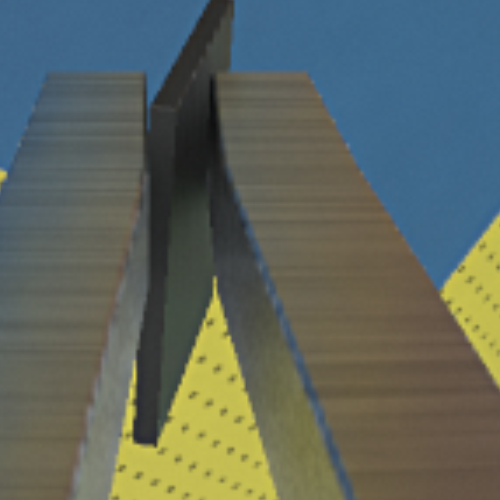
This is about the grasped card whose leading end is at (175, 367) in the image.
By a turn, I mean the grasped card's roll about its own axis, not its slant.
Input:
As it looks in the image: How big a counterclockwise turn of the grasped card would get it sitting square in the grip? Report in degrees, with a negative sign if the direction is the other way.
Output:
14
